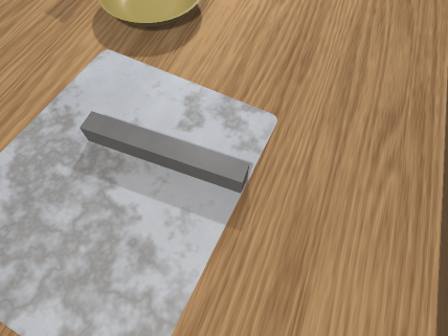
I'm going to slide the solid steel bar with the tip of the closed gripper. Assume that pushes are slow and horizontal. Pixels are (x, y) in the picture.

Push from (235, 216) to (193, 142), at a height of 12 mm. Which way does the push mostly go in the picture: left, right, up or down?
up

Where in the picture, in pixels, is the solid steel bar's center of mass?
(164, 151)

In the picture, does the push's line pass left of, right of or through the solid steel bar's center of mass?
Right of it

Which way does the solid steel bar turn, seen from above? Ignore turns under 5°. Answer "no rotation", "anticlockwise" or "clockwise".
anticlockwise
